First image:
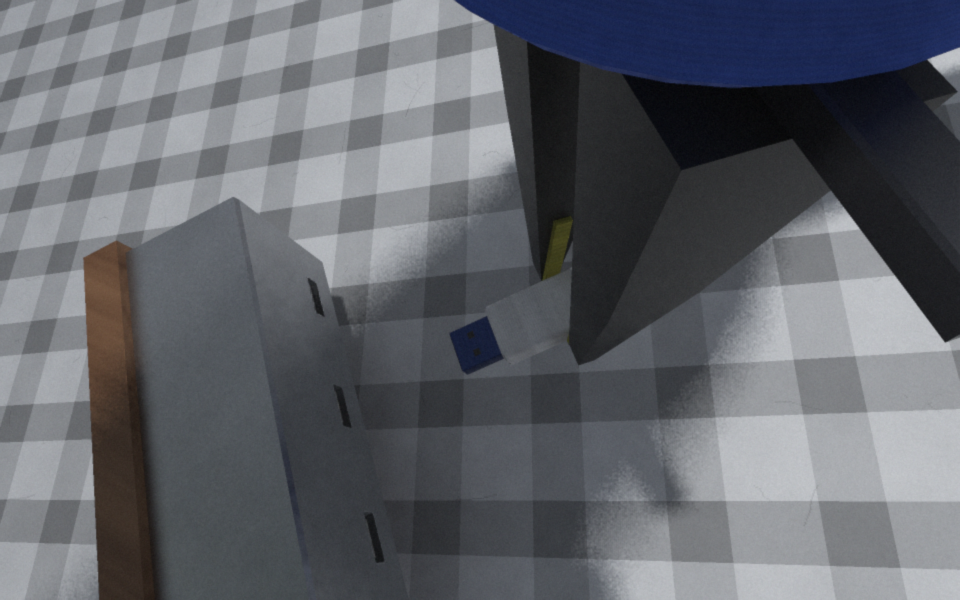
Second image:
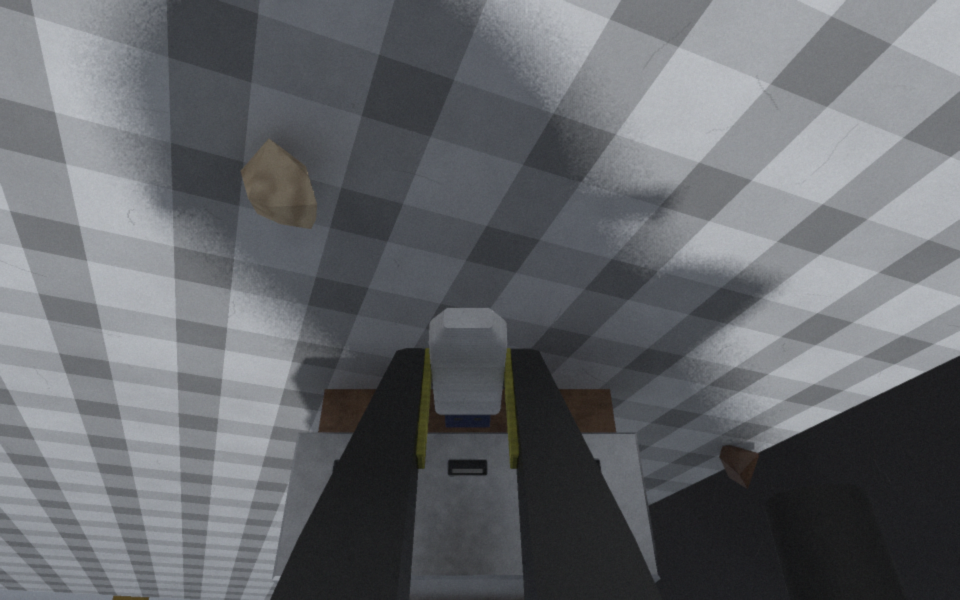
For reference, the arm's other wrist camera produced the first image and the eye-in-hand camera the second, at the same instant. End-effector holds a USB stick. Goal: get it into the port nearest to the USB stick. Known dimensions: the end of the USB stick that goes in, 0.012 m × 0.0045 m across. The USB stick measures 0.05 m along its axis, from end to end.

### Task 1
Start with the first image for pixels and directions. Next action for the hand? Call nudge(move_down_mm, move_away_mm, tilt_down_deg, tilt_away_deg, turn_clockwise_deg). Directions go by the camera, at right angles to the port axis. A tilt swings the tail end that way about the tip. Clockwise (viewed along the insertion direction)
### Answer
nudge(0.0, 0.0, 0, 0, 0)

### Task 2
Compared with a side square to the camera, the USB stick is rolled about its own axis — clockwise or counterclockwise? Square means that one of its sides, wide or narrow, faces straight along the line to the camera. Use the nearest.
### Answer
clockwise

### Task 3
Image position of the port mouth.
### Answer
x=342, y=406

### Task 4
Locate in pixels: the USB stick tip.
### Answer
x=457, y=354

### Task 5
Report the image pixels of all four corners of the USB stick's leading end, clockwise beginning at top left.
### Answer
x=448, y=332, x=454, y=337, x=467, y=375, x=461, y=371

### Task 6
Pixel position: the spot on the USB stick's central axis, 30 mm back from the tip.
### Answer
x=557, y=309

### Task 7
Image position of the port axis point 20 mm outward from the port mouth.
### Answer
x=404, y=378

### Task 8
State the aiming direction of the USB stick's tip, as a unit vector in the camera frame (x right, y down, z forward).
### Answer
[-0.90, 0.41, 0.14]

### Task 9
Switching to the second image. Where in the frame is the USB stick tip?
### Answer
x=467, y=420

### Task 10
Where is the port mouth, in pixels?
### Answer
x=467, y=467

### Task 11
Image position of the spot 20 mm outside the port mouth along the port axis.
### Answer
x=467, y=443

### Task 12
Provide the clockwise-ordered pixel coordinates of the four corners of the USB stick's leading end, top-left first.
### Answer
x=445, y=412, x=489, y=412, x=489, y=427, x=445, y=427

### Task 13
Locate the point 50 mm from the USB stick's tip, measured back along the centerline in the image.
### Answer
x=468, y=318

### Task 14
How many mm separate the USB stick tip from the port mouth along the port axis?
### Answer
37 mm

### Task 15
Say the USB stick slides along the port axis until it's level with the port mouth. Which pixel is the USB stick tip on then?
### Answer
x=467, y=467

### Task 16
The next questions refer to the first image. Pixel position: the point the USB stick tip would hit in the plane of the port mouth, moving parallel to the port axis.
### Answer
x=342, y=406

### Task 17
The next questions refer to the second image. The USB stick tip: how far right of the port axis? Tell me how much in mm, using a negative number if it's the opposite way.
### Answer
0

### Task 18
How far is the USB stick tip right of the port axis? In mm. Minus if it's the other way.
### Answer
0

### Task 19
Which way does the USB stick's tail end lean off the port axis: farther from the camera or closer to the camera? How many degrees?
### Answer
0 deg
